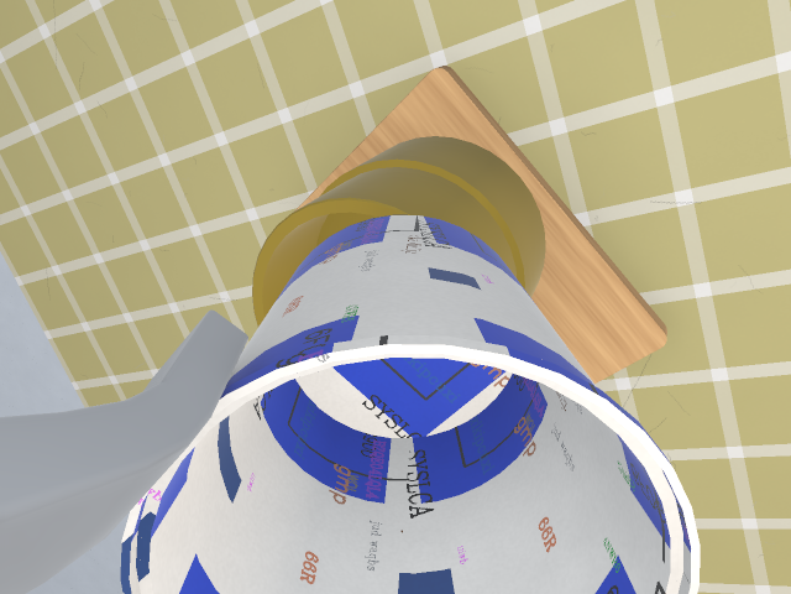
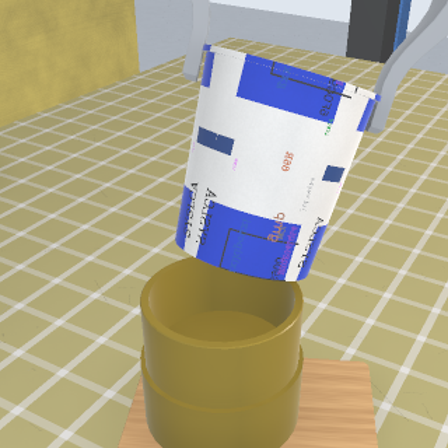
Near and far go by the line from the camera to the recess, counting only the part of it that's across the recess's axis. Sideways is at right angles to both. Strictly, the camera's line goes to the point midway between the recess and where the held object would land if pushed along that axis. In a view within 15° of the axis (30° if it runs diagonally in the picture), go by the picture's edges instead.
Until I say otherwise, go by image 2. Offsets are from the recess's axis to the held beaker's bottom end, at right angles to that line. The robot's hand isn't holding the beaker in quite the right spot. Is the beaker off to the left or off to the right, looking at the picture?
It's off to the right.
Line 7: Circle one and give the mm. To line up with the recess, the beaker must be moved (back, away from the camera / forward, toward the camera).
Forward, toward the camera, 13.0 mm
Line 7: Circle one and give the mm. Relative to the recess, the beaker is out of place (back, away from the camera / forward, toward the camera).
Back, away from the camera, 13.0 mm
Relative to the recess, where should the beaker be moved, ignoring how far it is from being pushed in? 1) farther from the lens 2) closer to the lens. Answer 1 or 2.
2
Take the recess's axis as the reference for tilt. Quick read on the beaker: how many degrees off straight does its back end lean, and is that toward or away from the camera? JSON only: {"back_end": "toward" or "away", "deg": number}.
{"back_end": "away", "deg": 17}
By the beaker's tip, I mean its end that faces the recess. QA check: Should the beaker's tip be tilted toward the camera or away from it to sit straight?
The tip should be tilted 17° away from the camera.
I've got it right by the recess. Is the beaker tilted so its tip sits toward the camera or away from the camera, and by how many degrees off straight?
Tip toward the camera, 17°
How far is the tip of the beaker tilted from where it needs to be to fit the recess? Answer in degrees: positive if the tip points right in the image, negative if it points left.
-14°
